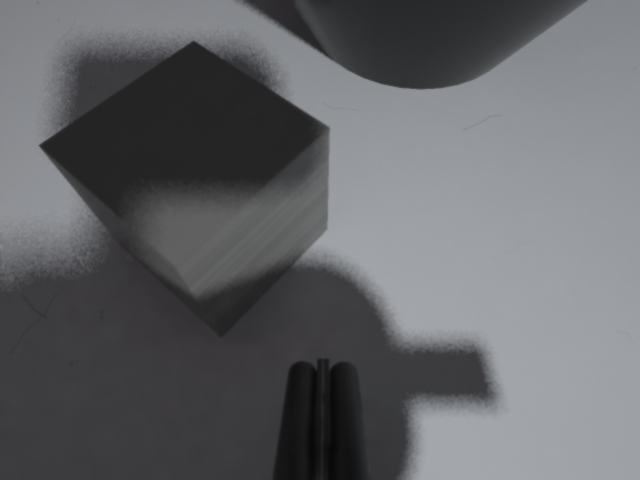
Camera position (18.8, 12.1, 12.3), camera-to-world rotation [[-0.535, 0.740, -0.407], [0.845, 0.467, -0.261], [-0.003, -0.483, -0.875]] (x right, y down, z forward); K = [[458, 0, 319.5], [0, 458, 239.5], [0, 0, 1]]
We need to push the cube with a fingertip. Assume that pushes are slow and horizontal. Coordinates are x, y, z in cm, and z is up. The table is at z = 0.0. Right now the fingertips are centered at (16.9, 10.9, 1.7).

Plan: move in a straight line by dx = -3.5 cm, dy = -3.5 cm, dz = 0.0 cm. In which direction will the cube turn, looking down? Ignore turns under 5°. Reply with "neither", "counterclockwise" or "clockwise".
counterclockwise

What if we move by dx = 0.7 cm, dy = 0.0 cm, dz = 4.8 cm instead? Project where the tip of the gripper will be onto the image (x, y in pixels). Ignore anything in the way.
(294, 343)

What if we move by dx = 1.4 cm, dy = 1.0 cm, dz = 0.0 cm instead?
(327, 458)

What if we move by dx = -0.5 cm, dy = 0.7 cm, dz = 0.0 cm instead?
(360, 377)

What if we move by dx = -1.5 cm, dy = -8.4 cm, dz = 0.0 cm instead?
(104, 174)

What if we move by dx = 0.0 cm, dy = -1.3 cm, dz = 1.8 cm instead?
(268, 322)

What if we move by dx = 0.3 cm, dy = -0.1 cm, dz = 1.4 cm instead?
(310, 373)
